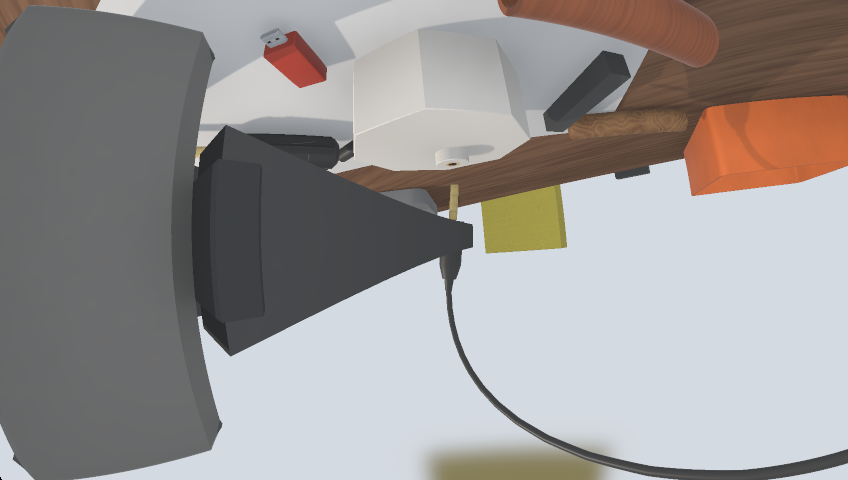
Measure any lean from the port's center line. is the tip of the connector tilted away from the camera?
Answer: no

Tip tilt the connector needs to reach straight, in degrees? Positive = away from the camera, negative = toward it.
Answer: +5°

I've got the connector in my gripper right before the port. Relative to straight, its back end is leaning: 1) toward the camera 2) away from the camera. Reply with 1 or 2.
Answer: 2

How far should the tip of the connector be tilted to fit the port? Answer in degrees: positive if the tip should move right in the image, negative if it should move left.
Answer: -9°
